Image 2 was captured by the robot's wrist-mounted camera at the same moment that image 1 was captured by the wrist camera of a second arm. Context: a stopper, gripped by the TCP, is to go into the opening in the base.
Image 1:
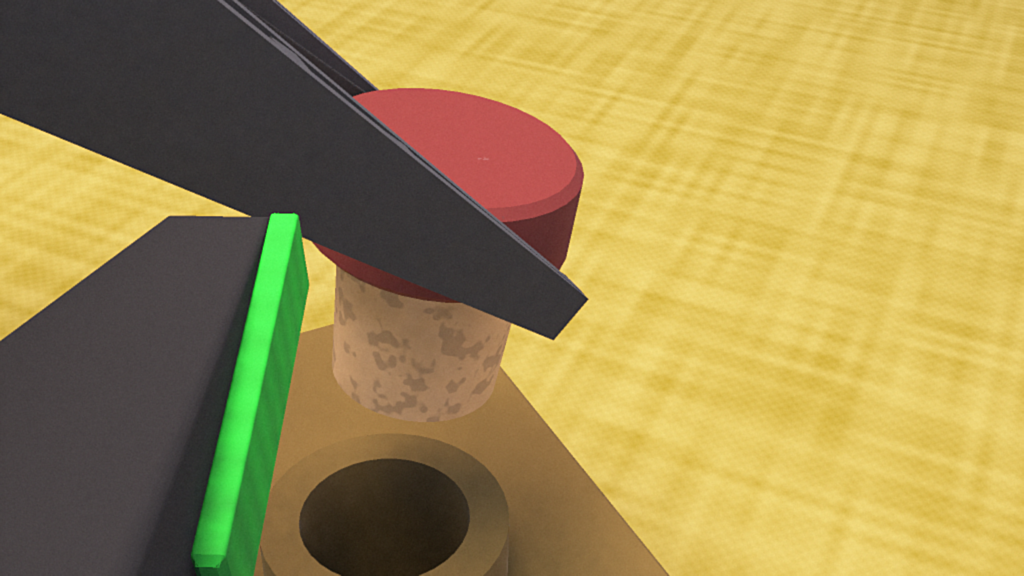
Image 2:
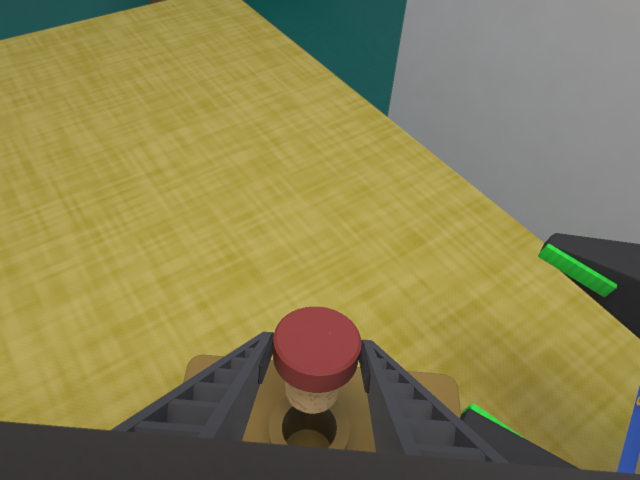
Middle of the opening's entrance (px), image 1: (384, 517)
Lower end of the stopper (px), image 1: (414, 369)
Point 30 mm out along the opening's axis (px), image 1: (375, 322)
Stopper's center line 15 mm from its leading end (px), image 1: (431, 259)
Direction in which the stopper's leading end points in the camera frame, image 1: [-0.17, 0.83, 0.53]
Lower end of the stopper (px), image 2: (311, 389)
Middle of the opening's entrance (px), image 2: (309, 426)
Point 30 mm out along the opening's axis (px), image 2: (312, 391)
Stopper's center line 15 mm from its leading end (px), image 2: (314, 363)
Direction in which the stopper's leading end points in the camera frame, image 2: [-0.07, 0.77, 0.64]
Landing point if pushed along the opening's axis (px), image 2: (309, 415)
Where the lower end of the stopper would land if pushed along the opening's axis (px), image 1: (417, 504)

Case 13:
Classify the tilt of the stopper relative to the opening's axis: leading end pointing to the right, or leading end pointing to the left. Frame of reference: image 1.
Left

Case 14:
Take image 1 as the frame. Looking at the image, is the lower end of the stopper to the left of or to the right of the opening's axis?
Right

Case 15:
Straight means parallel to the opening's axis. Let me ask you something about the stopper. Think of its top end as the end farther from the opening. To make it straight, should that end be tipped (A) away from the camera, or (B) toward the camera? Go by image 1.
B

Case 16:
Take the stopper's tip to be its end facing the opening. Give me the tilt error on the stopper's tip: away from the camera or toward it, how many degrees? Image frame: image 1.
Toward the camera, 2°

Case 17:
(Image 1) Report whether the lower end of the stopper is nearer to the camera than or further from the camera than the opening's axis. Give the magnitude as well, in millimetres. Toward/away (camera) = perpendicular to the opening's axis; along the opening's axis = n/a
2 mm further

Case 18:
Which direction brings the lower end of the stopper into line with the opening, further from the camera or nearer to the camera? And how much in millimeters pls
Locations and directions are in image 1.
2 mm nearer
